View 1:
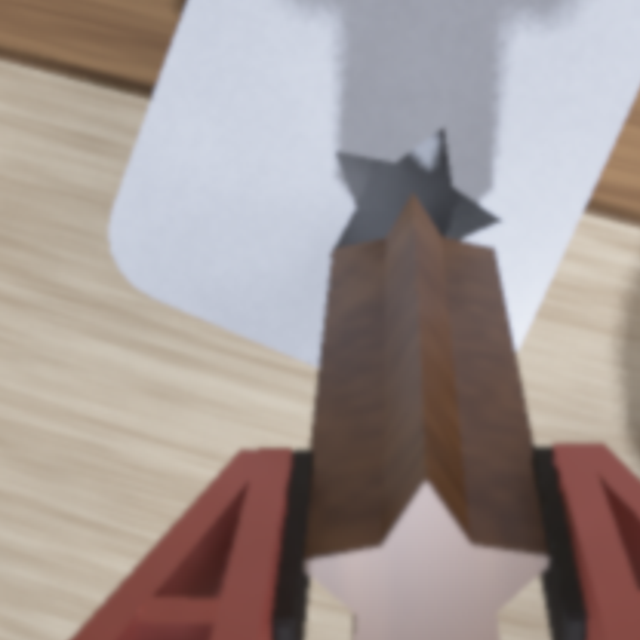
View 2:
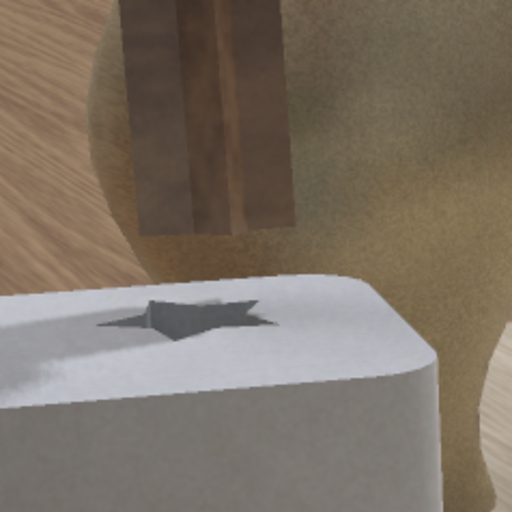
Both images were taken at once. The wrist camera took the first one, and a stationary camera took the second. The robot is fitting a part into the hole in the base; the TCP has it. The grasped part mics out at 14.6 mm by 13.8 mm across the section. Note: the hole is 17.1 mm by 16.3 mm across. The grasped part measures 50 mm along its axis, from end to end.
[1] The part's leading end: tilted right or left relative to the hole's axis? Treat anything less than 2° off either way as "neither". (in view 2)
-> neither

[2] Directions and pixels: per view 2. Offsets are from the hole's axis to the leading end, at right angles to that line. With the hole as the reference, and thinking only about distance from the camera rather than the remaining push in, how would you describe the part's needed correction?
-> Closer to the camera

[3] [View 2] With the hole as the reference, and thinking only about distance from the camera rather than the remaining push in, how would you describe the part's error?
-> Further from the camera than the target

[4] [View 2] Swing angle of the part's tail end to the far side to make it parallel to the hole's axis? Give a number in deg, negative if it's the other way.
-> -6

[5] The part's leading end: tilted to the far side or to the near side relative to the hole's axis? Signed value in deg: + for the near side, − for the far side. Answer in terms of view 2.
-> 6

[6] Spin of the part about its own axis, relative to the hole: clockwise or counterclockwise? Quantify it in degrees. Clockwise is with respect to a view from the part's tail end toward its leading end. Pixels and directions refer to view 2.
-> 23° counterclockwise

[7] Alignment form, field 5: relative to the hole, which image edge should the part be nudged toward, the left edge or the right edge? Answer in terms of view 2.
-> Left edge
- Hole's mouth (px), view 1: [407, 212]
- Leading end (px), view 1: [413, 273]
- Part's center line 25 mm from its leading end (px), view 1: [418, 397]
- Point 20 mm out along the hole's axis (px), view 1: [385, 280]
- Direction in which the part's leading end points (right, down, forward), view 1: [0.00, -0.28, 0.96]
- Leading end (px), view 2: [212, 229]
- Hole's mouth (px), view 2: [192, 317]
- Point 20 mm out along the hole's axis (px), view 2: [174, 93]
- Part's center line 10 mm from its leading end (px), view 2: [203, 116]
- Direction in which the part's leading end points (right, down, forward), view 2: [0.03, 0.95, 0.31]
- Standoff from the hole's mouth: 7.4 mm
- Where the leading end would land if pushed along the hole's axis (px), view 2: [218, 309]
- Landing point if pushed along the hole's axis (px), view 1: [420, 248]
